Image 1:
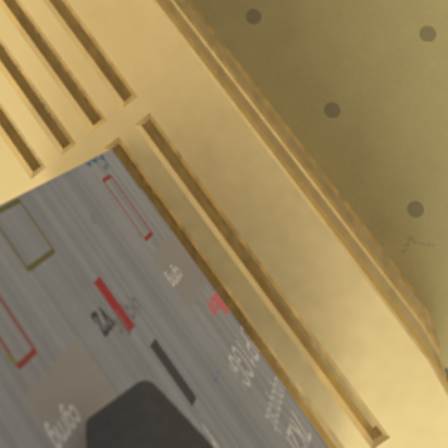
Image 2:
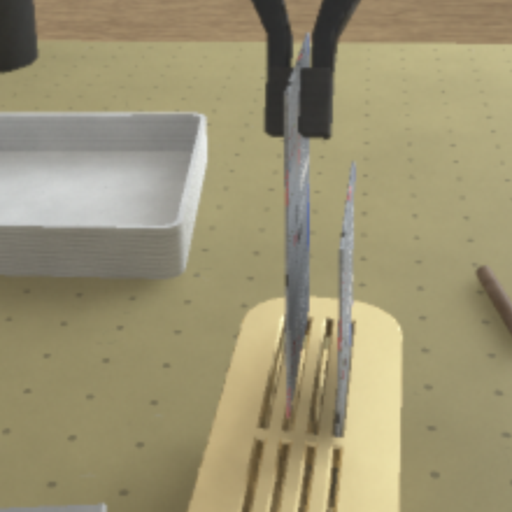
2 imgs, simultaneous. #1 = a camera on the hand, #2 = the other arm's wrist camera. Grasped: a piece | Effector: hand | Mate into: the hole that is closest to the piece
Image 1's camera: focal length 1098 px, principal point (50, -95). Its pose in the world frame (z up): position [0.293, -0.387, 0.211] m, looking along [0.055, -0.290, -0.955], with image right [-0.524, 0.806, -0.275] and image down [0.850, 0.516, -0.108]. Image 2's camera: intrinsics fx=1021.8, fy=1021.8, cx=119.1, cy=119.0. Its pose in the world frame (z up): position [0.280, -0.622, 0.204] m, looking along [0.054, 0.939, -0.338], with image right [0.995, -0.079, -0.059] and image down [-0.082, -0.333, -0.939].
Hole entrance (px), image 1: (223, 298)
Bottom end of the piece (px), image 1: (220, 302)
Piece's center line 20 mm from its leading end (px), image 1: (201, 339)
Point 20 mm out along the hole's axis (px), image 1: (204, 333)
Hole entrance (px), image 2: (298, 368)
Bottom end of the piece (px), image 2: (298, 359)
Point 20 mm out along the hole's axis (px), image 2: (298, 305)
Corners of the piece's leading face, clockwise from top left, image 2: (305, 312), (308, 313), (290, 415), (286, 415)
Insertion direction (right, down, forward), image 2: [0.06, 0.94, 0.34]
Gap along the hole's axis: 3 mm
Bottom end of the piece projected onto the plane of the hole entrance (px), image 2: (298, 368)
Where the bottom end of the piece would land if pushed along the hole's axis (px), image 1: (222, 297)

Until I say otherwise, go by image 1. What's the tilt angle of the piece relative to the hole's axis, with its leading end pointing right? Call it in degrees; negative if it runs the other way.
0

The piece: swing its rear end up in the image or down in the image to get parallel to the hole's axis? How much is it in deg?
0°

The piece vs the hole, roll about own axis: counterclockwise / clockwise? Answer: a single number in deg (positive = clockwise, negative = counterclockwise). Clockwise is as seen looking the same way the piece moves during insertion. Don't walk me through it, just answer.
0
